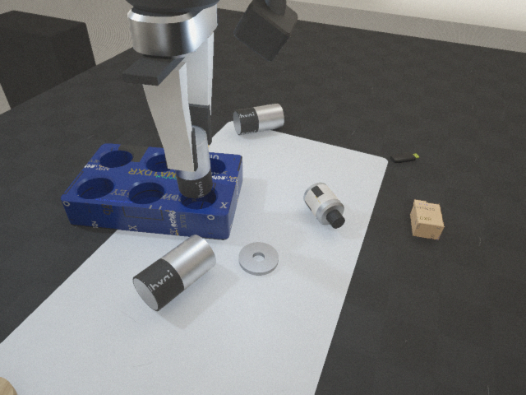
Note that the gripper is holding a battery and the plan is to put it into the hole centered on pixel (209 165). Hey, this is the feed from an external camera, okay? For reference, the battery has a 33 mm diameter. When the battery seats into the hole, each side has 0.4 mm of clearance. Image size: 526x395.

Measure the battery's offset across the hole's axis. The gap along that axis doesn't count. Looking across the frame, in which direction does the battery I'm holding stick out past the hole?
To the left.
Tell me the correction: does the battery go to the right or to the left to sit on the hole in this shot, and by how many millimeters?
To the right, 15 millimeters
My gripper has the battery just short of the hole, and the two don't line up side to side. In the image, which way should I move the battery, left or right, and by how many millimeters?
Right, 15 mm
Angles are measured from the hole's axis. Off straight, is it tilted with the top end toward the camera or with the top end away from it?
Top toward
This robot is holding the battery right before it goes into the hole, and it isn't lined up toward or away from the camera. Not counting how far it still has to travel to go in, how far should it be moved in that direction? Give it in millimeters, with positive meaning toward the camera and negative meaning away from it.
-37 mm
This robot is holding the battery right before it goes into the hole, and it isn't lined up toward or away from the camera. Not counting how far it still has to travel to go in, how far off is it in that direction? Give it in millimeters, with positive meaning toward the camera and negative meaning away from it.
+37 mm
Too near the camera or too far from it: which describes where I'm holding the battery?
Too near the camera.
